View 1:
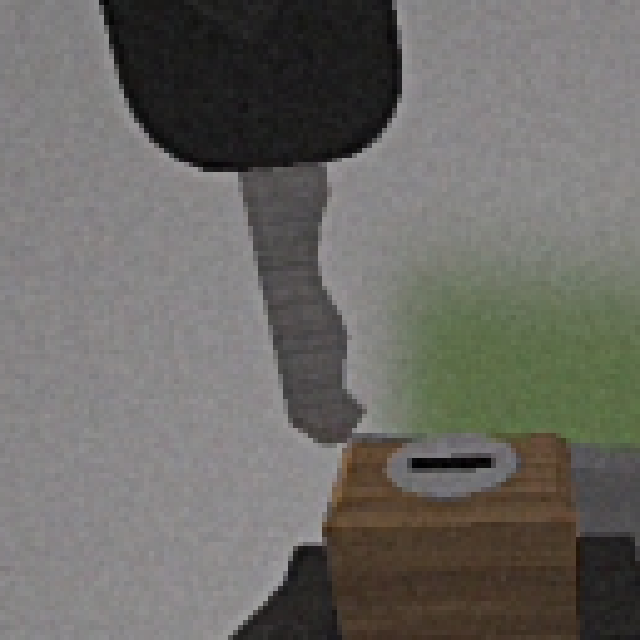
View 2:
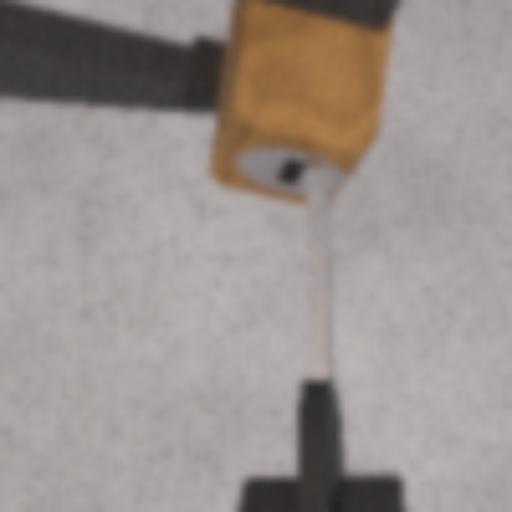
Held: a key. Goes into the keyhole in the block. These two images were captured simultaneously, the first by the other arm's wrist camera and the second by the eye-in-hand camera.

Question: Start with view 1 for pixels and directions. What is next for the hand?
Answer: Tilt the key's rear end 8° towards the camera, pivoting on its tip. Turn it 18° clockwise, as seen from its rear end. Shift the key 12.4 mm right and 3.1 mm towards the camera. Then guide it straight in.
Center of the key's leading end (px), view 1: x=332, y=441
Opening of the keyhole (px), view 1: x=451, y=463
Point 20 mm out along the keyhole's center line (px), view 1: x=435, y=284
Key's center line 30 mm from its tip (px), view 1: x=277, y=143
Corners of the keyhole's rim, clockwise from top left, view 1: x=410, y=458, x=493, y=455, x=493, y=468, x=408, y=471
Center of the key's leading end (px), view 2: x=318, y=158
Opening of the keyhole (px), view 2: x=291, y=172
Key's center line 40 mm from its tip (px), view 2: x=324, y=488
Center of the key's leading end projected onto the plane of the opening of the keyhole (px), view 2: x=321, y=138
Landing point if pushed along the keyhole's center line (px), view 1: x=336, y=462
